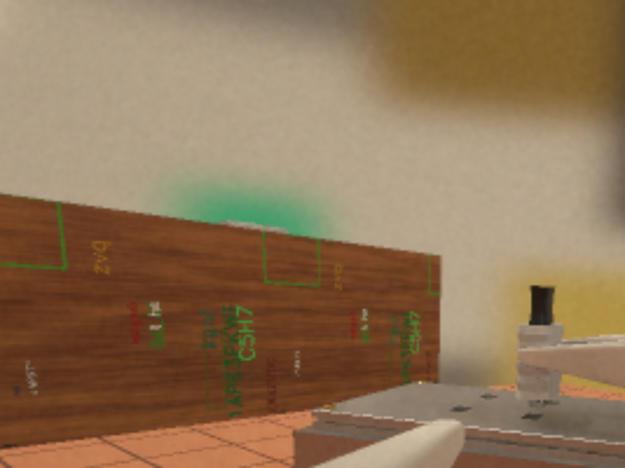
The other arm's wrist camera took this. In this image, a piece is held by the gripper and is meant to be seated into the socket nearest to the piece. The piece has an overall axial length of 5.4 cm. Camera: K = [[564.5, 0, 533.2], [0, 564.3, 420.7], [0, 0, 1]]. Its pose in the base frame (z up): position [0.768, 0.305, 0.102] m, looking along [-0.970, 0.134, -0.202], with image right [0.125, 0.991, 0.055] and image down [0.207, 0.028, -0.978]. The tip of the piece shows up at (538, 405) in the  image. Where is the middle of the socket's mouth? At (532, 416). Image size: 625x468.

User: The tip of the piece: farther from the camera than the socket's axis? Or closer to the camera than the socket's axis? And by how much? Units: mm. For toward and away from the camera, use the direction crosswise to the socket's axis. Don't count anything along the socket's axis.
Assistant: Unclear from this view: probably between 4.0 mm closer and 19.0 mm farther. A closer look or another angle would help.
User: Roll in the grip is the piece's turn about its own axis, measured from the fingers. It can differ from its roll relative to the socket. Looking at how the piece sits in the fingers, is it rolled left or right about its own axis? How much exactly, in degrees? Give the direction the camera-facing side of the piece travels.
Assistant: Can't tell exactly from this view: somewhere between 12° left and 27° right. A closer look or another angle would help.
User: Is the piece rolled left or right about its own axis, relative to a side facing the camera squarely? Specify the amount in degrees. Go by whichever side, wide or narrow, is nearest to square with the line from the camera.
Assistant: Hard to tell from this view: somewhere between 18° left and 22° right. A closer look or another angle would help.
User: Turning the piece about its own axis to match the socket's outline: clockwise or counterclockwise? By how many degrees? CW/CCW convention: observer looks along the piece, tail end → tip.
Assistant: Hard to tell from this view: probably between 16° clockwise and 24° counterclockwise. A closer look or another angle would help.
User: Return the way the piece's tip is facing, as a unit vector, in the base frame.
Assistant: [-0.03, 0.02, -1.00]
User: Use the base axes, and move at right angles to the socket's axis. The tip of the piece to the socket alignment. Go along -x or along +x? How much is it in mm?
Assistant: Can't tell exactly from this view: probably between 14.0 mm -x and 6.0 mm +x. I'd look again from closer, or from another side.
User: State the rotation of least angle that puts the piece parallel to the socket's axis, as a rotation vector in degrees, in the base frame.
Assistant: [-1, -2, 0]
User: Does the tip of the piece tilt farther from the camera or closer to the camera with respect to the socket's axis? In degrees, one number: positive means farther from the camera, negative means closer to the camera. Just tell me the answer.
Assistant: 2
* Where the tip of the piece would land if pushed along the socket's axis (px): (537, 417)
